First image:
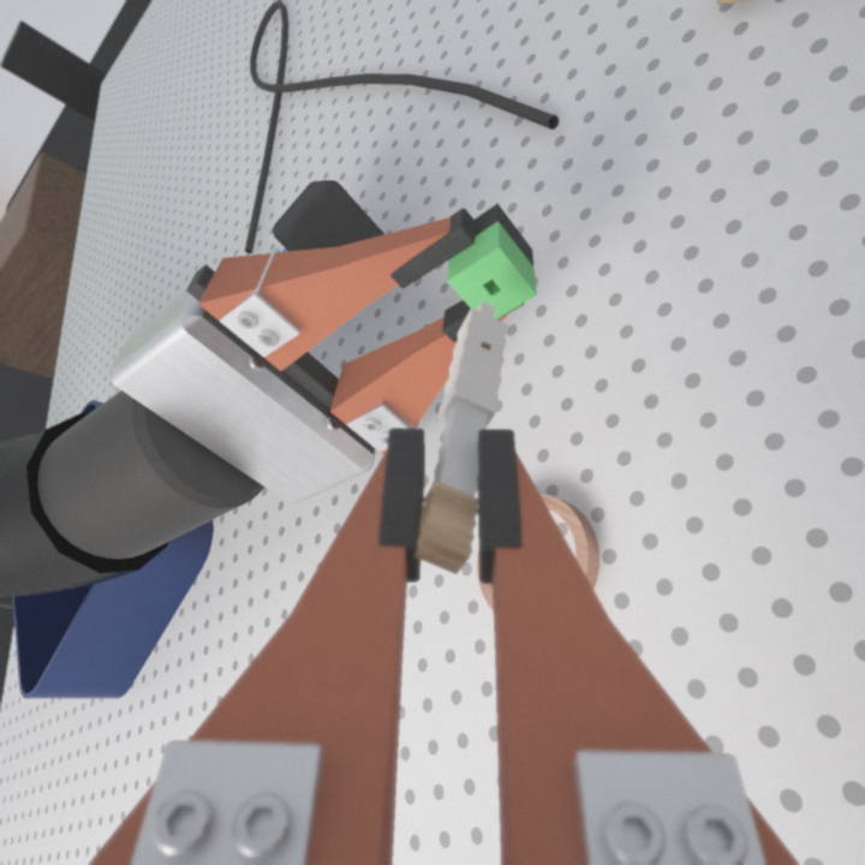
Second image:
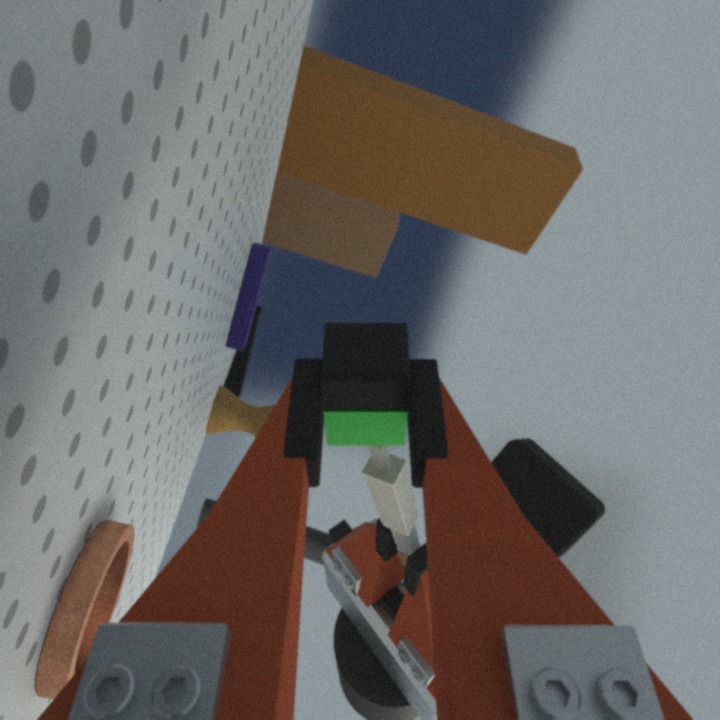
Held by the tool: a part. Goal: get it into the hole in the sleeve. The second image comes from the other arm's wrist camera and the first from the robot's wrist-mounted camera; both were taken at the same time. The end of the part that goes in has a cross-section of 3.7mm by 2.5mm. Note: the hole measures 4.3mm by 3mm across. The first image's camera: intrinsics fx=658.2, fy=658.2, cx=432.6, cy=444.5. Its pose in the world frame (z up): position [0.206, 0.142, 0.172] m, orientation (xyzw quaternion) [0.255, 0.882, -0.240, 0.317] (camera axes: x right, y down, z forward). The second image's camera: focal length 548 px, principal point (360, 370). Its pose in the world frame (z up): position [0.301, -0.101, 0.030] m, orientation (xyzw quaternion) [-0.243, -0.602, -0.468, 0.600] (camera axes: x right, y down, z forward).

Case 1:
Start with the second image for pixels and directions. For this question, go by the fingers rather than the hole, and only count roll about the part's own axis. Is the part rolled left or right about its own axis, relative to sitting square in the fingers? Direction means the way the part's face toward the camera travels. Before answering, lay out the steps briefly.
Across its tip, its midline runs from (370, 440) to (383, 445)
Square in the fingers, that would run from (372, 438) to (381, 447)
So it's rolled about 25° right
So: right
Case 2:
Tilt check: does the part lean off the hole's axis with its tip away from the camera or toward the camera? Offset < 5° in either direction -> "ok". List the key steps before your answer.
Tip at (376, 443)
50 mm back along its center line: (402, 525)
If it were straight, that would be at (374, 529)
The difference has a component of 3.4 px away from the camera
At about 2.93 px/mm, that's 3.4 / 2.93 = 1.2 mm
Its rear end leans asin(1.2 / 50) = 1° that way, so its tip points toward the camera
So: ok
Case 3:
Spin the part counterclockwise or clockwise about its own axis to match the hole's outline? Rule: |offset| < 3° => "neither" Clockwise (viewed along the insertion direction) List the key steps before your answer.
Across its tip, its midline runs from (370, 440) to (383, 445)
Matched to the hole, that would run from (369, 443) to (384, 442)
So it's rolled about 28° counterclockwise
So: clockwise
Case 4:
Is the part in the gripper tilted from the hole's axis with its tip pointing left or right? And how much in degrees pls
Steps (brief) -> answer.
Tip at (376, 443)
50 mm back along its center line: (402, 525)
If it were straight, that would be at (374, 529)
The difference has a component of 27.9 px right
At about 3.11 px/mm, that's 27.9 / 3.11 = 9.0 mm
Its rear end leans asin(9.0 / 50) = 10° that way, so its tip points left
So: left, 10°
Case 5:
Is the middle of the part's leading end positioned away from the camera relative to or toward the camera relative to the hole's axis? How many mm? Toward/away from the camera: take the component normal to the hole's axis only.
away, 0.3 mm
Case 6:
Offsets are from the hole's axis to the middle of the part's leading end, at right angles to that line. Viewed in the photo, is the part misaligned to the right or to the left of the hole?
Right
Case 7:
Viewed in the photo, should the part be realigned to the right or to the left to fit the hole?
Left
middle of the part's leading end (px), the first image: (486, 307)
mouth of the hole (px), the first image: (492, 288)
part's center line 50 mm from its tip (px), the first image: (464, 428)
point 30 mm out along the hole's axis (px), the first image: (493, 362)
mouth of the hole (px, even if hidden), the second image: (365, 416)
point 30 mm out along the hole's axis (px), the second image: (365, 480)
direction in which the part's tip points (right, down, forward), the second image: [-0.19, -0.63, -0.75]
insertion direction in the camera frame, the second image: [-0.01, -0.66, -0.76]
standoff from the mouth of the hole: 11.9 mm
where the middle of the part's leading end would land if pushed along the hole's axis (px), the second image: (377, 415)
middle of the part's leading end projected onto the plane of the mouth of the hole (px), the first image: (486, 280)
